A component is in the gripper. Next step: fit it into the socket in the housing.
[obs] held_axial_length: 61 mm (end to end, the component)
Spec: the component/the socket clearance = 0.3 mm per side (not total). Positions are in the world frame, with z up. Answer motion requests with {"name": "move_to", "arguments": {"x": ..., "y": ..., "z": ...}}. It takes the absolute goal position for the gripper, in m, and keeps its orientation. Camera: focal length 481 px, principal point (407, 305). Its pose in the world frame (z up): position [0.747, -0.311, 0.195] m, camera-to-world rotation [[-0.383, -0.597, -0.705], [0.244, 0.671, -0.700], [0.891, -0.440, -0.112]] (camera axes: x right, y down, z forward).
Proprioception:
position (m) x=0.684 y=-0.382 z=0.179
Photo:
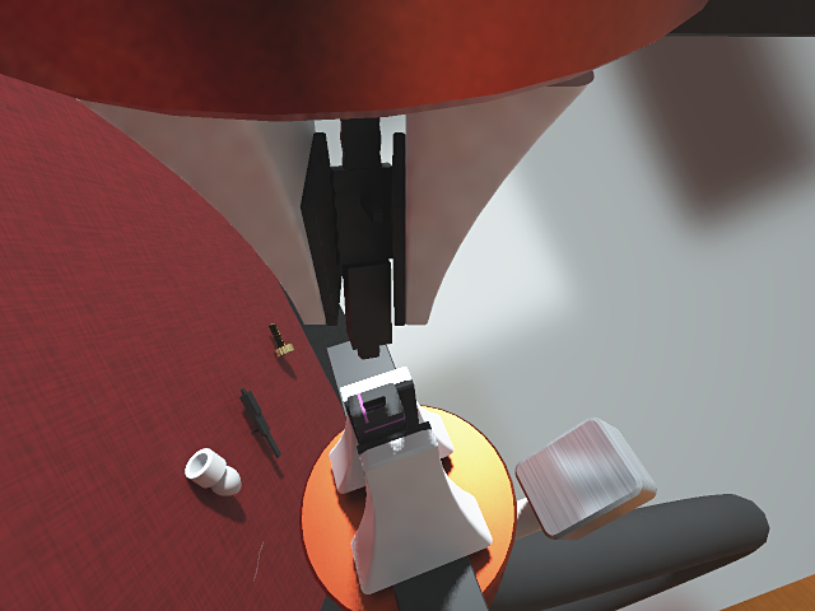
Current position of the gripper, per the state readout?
x=0.684 y=-0.382 z=0.179
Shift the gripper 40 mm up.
{"name": "move_to", "arguments": {"x": 0.684, "y": -0.382, "z": 0.219}}
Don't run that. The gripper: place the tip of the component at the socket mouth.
{"name": "move_to", "arguments": {"x": 0.671, "y": -0.379, "z": 0.173}}
